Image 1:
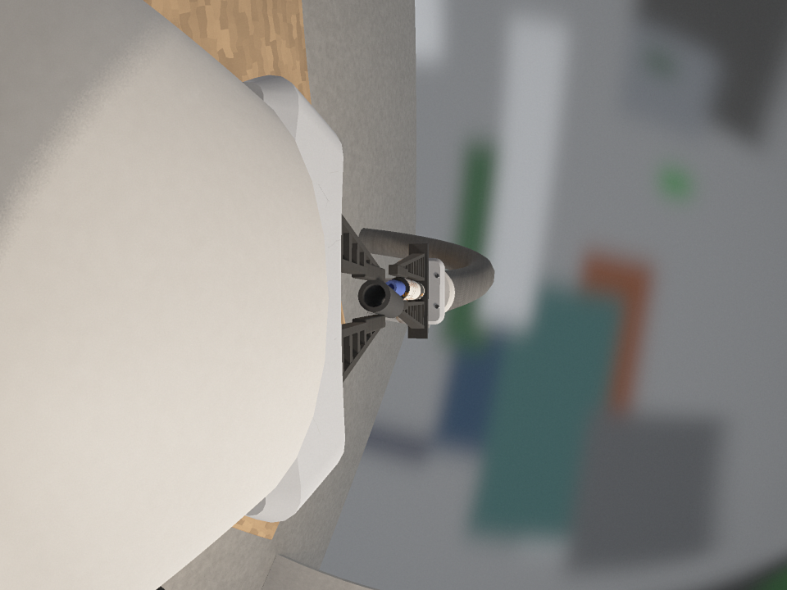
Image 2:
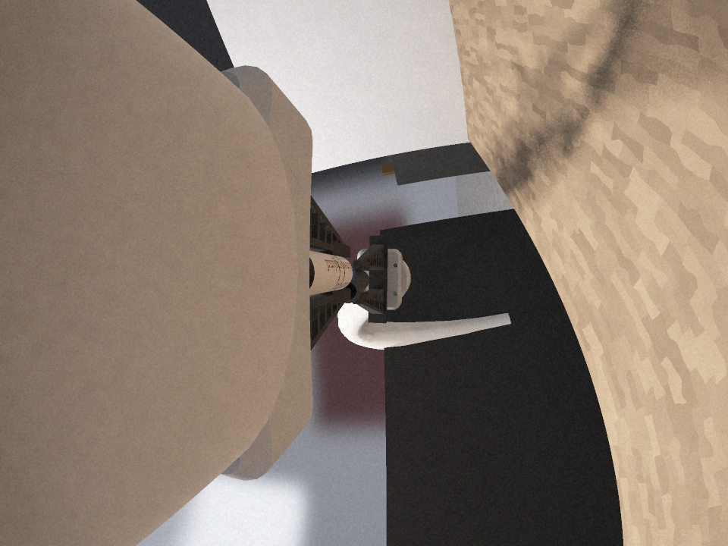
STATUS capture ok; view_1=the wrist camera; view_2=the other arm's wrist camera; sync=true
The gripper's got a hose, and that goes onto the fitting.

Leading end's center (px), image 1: (391, 305)
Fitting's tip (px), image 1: (390, 287)
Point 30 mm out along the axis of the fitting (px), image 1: (378, 286)
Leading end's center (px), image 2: (347, 290)
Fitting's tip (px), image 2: (348, 272)
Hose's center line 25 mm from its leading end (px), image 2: (353, 284)
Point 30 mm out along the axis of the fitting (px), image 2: (358, 272)
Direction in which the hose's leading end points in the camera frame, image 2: [-0.14, 0.12, -0.98]
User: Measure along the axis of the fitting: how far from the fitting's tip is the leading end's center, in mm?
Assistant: Hard to tell from this far: probably 0 to 19 mm. A closer look would help.
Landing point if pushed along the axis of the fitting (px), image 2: (343, 291)
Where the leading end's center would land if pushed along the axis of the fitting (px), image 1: (394, 304)
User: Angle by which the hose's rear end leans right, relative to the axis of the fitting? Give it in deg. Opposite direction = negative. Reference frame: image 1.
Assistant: 3
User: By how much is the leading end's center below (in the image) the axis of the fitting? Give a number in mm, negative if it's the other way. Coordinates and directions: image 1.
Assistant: 12.4
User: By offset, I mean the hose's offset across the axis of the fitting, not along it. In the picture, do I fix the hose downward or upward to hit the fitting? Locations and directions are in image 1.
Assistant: Fix it upward in the picture.
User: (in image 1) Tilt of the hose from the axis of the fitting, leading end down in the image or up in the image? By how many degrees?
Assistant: 7° down
